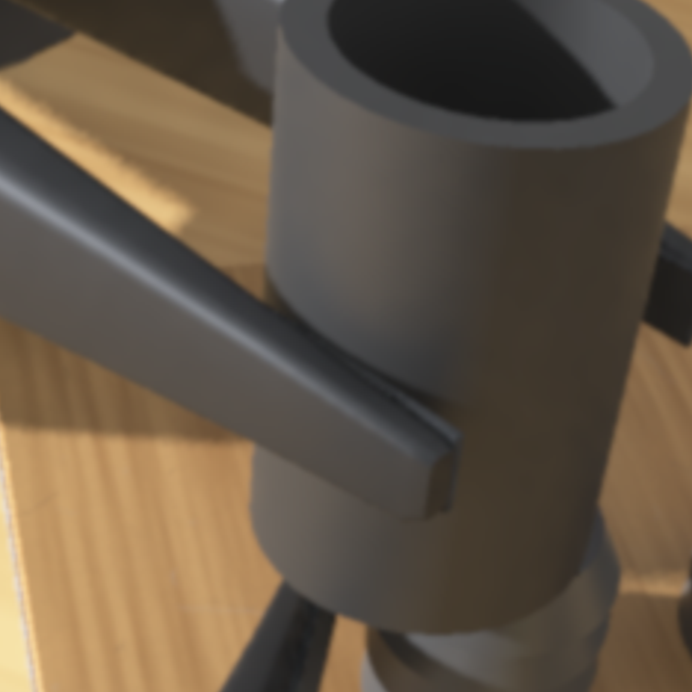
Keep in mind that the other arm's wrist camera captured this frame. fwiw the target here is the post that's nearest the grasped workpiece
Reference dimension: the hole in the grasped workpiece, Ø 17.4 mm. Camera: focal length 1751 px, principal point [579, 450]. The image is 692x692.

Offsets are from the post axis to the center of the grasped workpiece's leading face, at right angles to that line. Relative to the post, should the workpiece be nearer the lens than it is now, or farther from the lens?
Farther

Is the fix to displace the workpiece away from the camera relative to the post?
Yes

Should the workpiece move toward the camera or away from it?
away

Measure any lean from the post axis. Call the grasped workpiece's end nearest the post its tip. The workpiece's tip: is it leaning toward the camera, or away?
toward

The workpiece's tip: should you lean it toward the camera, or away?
away

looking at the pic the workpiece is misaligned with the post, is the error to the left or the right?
to the left
